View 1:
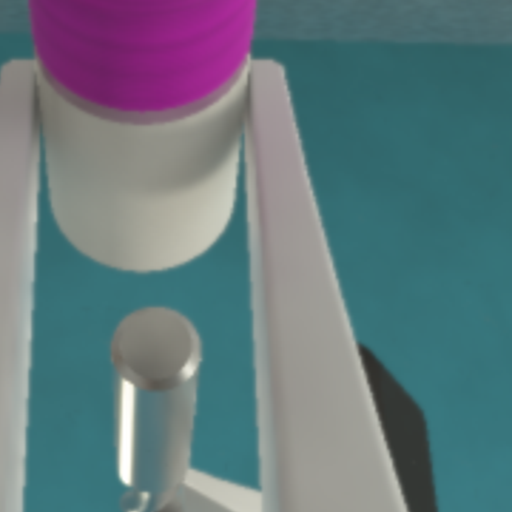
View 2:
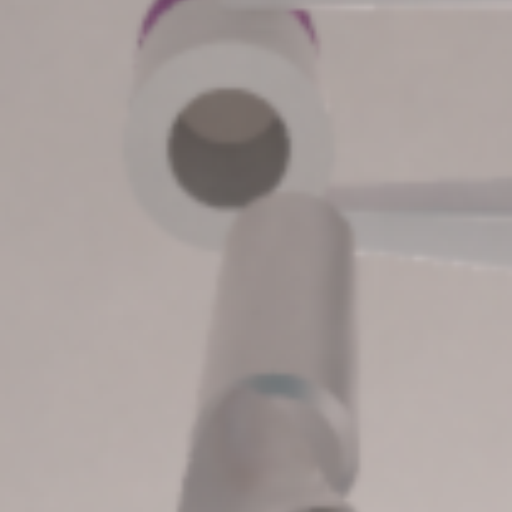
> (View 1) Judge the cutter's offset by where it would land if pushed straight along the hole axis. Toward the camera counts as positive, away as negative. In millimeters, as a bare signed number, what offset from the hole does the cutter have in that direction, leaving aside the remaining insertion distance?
5
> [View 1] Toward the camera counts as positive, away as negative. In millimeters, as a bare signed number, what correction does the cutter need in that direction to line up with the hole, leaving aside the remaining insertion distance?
-5
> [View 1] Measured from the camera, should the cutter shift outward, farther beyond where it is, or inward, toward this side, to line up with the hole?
Outward
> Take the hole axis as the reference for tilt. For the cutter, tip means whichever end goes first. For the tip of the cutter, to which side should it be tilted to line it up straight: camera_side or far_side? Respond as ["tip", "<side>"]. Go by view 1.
["tip", "far_side"]
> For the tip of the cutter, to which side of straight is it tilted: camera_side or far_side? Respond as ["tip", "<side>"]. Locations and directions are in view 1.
["tip", "camera_side"]
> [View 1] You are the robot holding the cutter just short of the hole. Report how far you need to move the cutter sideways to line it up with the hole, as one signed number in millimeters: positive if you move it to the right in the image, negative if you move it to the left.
-2 mm
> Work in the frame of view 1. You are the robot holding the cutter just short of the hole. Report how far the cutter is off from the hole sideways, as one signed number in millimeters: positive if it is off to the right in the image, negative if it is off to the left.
+2 mm
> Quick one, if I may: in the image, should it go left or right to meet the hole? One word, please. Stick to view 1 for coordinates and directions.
left
